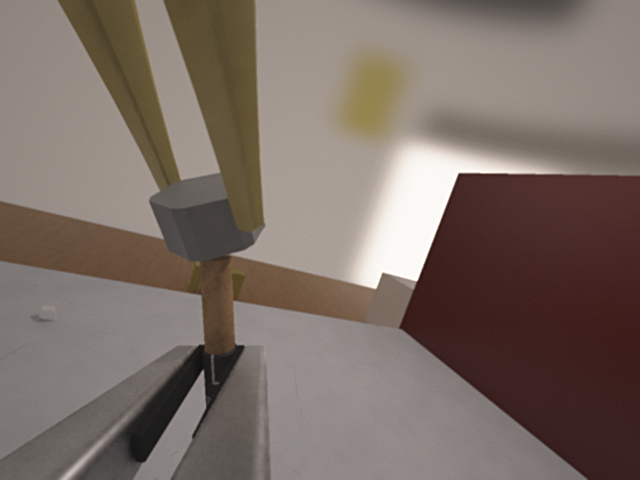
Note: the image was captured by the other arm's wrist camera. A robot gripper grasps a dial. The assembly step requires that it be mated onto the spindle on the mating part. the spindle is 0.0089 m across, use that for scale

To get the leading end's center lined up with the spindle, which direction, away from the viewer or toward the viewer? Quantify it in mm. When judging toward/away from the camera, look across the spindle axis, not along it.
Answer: Toward, 1 mm

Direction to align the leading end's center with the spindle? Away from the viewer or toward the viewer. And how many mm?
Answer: Toward, 1 mm

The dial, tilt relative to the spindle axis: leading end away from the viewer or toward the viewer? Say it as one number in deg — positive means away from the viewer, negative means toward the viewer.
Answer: 18

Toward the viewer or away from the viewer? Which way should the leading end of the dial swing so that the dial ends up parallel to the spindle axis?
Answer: Toward

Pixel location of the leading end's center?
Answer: [219, 236]

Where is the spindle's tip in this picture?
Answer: [215, 257]

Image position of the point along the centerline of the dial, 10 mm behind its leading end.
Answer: [209, 204]

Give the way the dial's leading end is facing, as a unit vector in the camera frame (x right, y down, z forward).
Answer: [0.09, 0.86, 0.49]

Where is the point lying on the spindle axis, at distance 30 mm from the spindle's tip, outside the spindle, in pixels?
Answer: [209, 152]

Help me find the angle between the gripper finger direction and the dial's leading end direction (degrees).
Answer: 0 degrees

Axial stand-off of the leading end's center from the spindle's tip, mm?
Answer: 6 mm

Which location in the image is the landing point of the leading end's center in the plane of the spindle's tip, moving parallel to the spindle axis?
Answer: [220, 257]
